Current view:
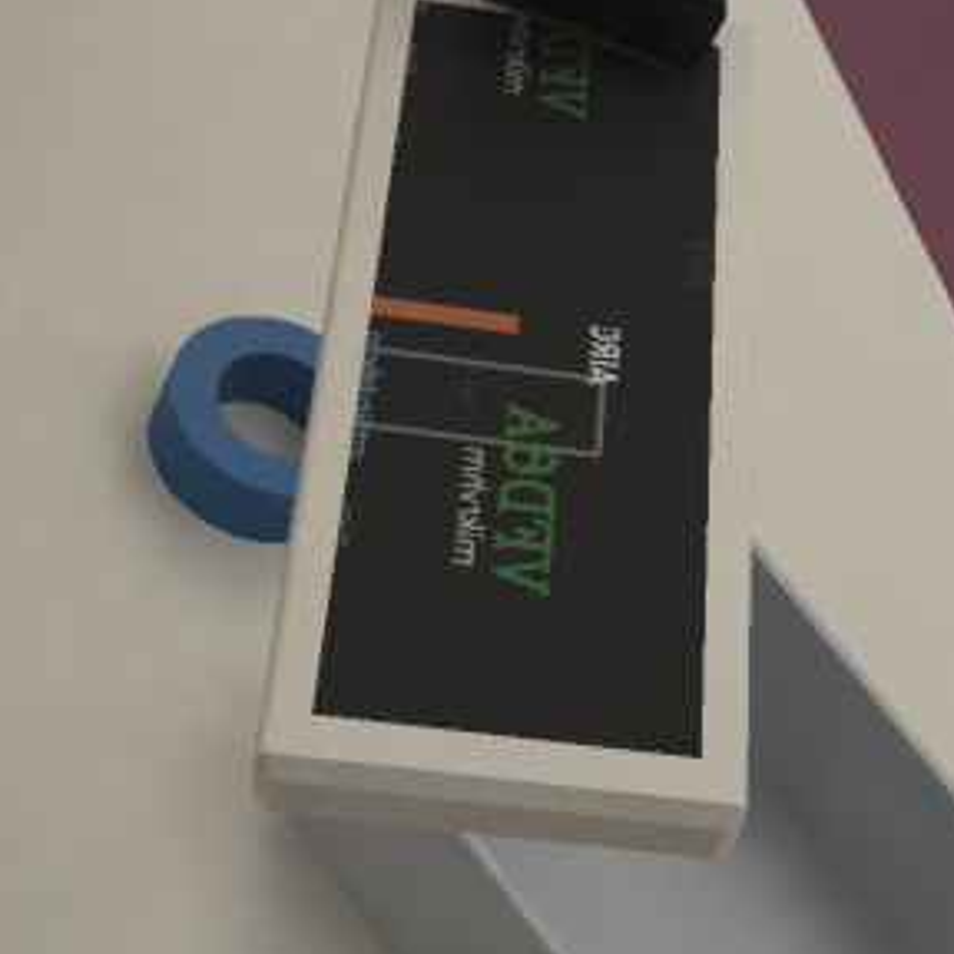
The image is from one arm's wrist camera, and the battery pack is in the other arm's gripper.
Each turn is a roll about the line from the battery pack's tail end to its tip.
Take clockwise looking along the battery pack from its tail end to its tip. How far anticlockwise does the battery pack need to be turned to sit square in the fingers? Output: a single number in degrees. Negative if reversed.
+16
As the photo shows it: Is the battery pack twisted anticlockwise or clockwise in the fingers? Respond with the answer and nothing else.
Anticlockwise
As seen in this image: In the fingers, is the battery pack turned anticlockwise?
Yes
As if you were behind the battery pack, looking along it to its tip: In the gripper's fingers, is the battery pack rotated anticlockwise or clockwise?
Clockwise
